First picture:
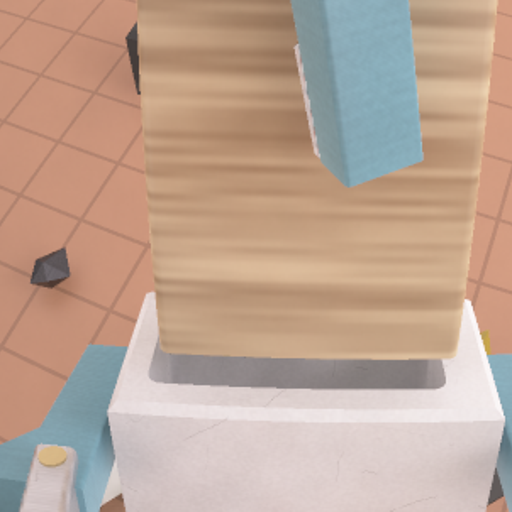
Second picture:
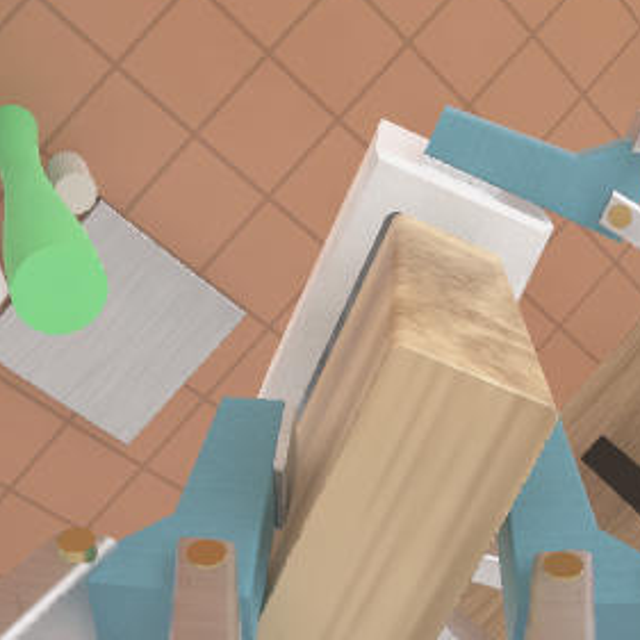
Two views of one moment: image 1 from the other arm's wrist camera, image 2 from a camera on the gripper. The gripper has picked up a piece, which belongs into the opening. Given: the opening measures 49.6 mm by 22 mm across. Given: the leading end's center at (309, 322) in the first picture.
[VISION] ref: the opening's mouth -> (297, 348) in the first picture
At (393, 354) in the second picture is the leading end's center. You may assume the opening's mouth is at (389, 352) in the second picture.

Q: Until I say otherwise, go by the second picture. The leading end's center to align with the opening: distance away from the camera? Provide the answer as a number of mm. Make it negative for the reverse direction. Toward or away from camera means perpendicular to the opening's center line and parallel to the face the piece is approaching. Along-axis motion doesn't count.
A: 1.7
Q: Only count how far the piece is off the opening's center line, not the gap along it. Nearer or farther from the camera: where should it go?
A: farther
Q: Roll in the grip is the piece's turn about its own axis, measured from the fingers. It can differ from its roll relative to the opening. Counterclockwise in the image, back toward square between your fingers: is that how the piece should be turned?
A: Yes
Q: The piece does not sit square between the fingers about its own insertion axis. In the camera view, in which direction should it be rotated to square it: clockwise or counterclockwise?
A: Counterclockwise
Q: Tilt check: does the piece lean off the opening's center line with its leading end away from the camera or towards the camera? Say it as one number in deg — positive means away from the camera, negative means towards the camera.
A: 0
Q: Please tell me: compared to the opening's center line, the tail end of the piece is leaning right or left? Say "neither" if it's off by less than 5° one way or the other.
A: neither
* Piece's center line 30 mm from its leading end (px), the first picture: (312, 162)
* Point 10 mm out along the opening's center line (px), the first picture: (298, 301)
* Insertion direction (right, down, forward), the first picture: [-0.04, 0.93, 0.35]
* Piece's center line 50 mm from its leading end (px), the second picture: (391, 473)
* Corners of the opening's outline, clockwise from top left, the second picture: (390, 207), (502, 257), (389, 486), (282, 441)
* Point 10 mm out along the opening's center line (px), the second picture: (388, 370)
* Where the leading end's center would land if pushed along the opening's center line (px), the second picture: (394, 344)
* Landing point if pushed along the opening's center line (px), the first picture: (308, 349)
